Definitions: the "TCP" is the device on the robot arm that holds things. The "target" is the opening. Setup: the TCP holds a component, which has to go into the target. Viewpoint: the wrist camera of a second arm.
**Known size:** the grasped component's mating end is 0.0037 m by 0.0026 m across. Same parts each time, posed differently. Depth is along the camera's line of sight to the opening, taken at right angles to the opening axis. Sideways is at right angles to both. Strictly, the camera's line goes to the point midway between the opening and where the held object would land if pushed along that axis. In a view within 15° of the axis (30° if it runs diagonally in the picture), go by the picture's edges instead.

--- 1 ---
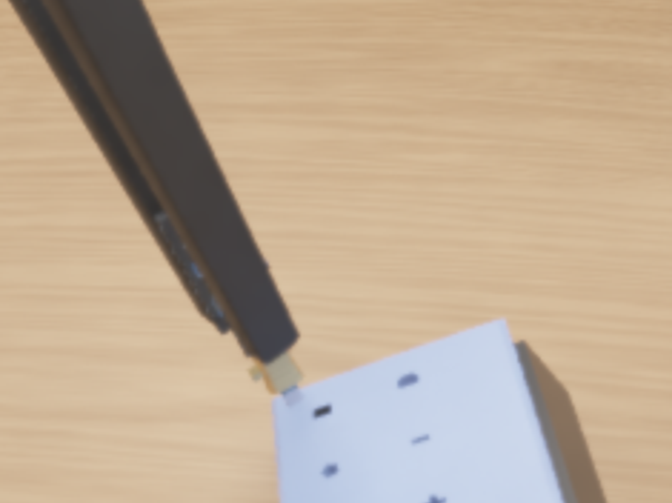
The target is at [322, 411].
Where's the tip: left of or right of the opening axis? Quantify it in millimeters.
Left, 3.7 mm
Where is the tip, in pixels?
[295, 400]
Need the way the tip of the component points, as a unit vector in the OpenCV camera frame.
[0.33, 0.63, 0.70]

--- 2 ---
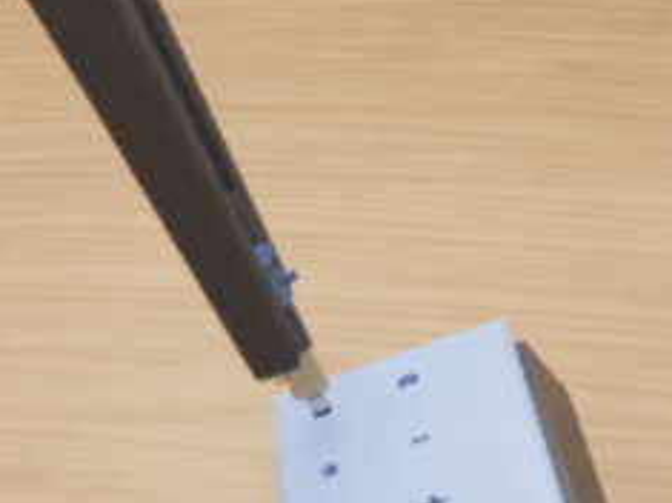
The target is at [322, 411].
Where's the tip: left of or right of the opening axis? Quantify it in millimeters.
0.0 mm
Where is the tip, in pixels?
[320, 406]
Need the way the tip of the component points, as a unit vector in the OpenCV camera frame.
[0.33, 0.62, 0.71]

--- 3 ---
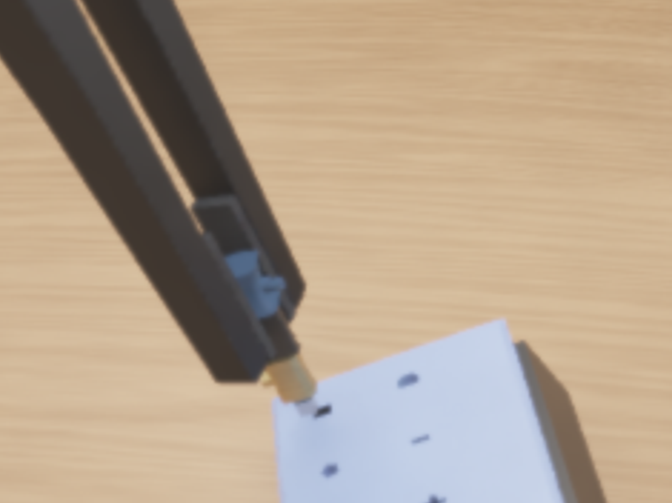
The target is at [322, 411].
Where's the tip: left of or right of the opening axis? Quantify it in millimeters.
Left, 2.2 mm
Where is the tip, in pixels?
[309, 410]
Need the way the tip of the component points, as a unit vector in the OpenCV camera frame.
[0.34, 0.62, 0.71]

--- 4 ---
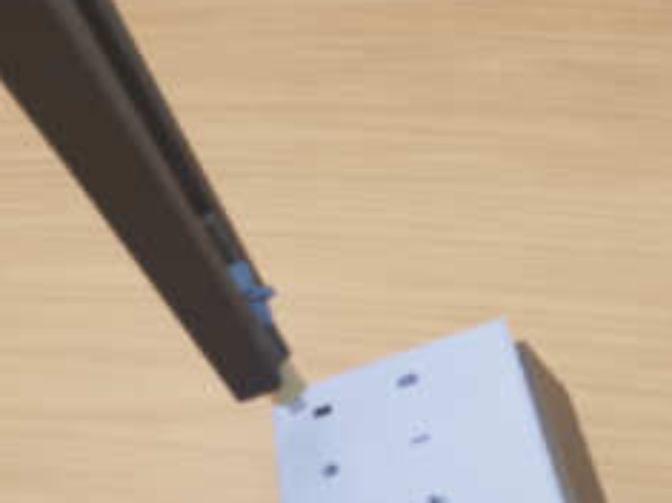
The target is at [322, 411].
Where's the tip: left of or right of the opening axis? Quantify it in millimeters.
Left, 3.9 mm
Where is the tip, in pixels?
[297, 407]
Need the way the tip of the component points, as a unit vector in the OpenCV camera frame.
[0.30, 0.49, 0.82]

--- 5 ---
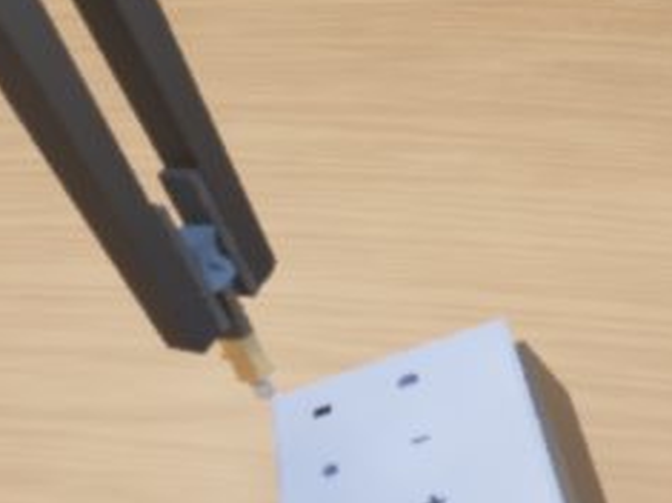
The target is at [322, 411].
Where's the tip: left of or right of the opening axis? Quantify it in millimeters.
Left, 8.1 mm
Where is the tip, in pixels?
[266, 395]
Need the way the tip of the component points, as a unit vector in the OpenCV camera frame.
[0.34, 0.70, 0.62]

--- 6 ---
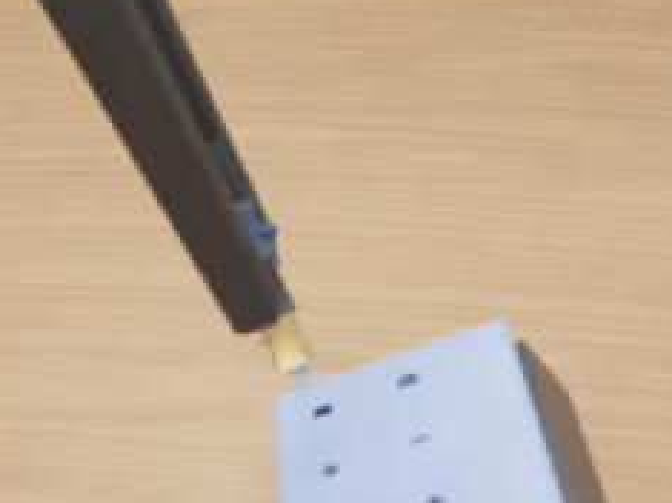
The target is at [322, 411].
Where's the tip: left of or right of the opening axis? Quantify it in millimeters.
Left, 0.4 mm
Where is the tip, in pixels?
[306, 385]
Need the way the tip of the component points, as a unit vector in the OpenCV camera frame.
[0.37, 0.80, 0.48]

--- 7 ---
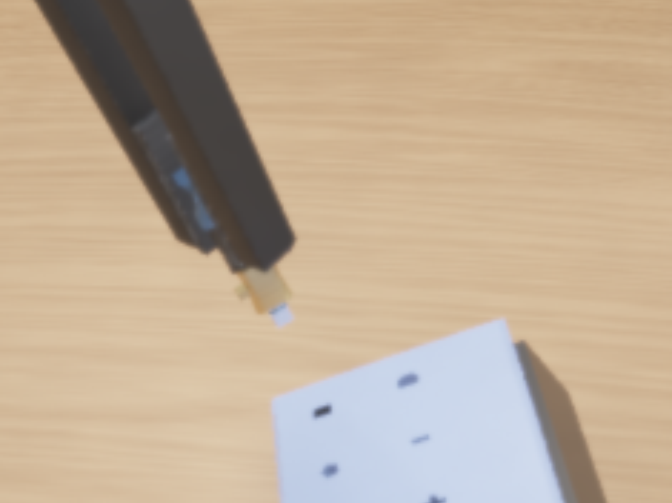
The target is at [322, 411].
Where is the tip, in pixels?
[284, 320]
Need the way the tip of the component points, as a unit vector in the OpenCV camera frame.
[0.34, 0.62, 0.71]

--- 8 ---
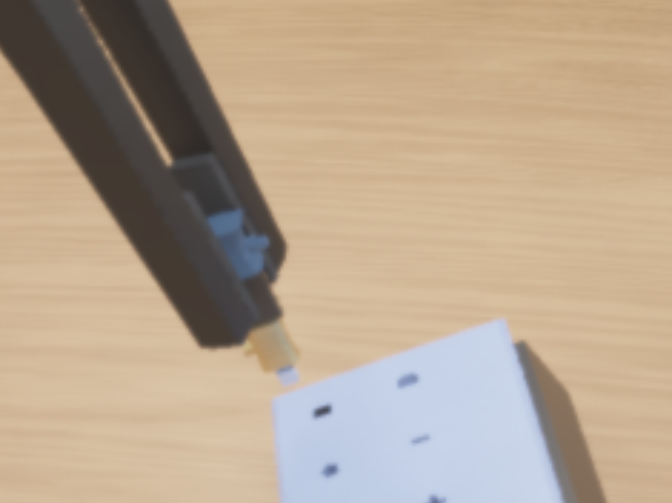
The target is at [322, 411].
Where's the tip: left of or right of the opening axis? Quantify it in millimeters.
Left, 2.6 mm
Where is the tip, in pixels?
[290, 380]
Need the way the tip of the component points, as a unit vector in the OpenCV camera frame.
[0.31, 0.64, 0.70]
